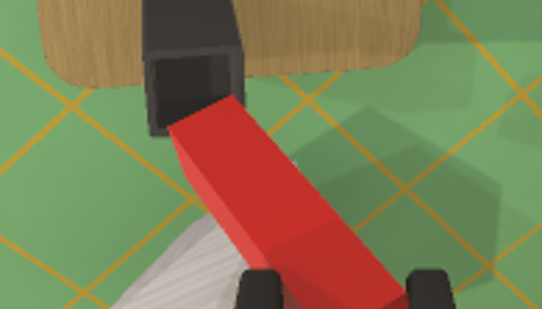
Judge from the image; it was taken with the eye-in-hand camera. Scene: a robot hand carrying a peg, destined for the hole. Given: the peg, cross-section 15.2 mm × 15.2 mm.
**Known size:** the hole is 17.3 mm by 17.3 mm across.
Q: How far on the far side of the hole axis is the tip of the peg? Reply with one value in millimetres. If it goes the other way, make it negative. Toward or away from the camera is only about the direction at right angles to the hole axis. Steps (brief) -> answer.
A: Tip at (208, 136), hole at (195, 92)
Gap along the axis ≈ 12.3 mm
Pushed straight in, it lands at (204, 107)
Its miss has a component of 16.2 px further from the camera
Scale that way ≈ 3.91 px/mm
Offset = 16.2 / 3.91 = 4.1 mm
So: 4.1
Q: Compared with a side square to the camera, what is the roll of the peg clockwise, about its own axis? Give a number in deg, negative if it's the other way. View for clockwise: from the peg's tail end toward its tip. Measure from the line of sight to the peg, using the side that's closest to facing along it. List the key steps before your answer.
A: Across its tip, its midline runs from (176, 153) to (239, 120)
Square to the camera, that would run from (180, 159) to (236, 114)
So it's rolled about 15° clockwise
So: 15
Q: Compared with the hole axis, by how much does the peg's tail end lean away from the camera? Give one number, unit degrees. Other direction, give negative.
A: 7
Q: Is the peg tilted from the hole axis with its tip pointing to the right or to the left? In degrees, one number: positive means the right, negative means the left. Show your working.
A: Tip at (208, 136)
50 mm back along its center line: (331, 291)
If it were straight, that would be at (229, 295)
The difference has a component of 104.3 px to the right
At about 5.91 px/mm, that's 104.3 / 5.91 = 17.6 mm
Its tail end leans asin(17.6 / 50) = 21° that way, so its tip points to the left
So: -21
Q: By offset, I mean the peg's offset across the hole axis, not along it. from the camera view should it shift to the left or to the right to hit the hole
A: to the left
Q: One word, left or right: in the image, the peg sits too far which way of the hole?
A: right
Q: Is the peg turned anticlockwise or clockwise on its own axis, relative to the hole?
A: anticlockwise
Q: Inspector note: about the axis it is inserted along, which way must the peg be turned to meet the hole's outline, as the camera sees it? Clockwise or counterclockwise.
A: clockwise
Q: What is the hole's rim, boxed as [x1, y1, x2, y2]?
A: [153, 55, 236, 129]
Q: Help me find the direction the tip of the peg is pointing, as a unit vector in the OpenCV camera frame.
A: [-0.52, -0.49, 0.70]
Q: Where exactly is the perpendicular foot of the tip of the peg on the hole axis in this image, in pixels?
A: (199, 120)
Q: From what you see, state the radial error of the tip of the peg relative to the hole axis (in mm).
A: 4.4 mm
